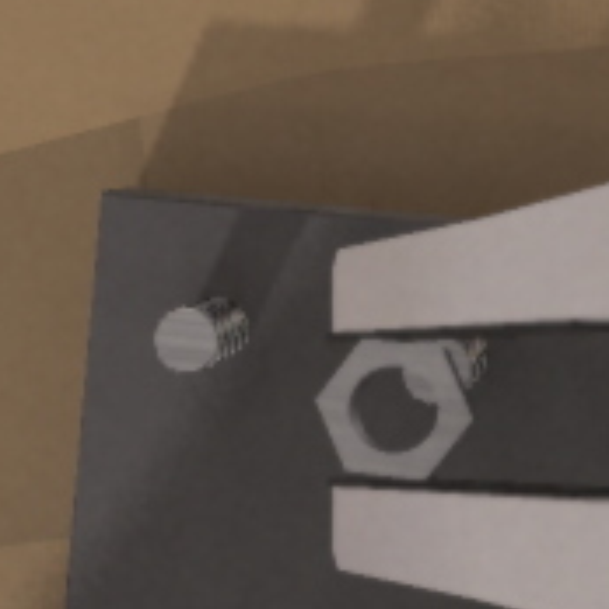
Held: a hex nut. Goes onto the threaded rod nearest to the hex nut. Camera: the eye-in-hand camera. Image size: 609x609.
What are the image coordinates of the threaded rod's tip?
x=436, y=370
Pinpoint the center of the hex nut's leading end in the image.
x=401, y=409
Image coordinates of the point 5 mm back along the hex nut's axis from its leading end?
x=393, y=409
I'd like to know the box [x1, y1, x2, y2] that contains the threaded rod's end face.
[401, 336, 471, 404]
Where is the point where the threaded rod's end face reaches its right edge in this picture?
x=471, y=371
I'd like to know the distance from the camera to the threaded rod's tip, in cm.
18.8 cm
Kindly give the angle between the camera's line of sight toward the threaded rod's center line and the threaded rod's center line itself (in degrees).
10
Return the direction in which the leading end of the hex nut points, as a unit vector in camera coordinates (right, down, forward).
[0.36, 0.00, 0.93]
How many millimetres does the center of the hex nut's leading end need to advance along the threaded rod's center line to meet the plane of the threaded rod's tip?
Hard to tell when looking along the axis: about 17 to 37 mm. A look from the side would settle it.
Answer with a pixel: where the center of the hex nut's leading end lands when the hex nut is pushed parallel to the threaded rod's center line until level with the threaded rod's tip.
x=445, y=371
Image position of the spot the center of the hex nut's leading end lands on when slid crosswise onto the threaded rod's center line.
x=391, y=407
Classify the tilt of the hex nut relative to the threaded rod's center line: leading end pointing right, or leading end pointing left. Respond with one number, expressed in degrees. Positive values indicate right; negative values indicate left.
-1
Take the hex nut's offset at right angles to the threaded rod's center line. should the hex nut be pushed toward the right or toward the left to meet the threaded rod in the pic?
toward the left
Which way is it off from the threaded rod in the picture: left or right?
Right
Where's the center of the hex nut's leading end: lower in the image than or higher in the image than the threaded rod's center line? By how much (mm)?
0.1 mm lower
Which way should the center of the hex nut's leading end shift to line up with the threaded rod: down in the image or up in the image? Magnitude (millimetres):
0.1 mm up
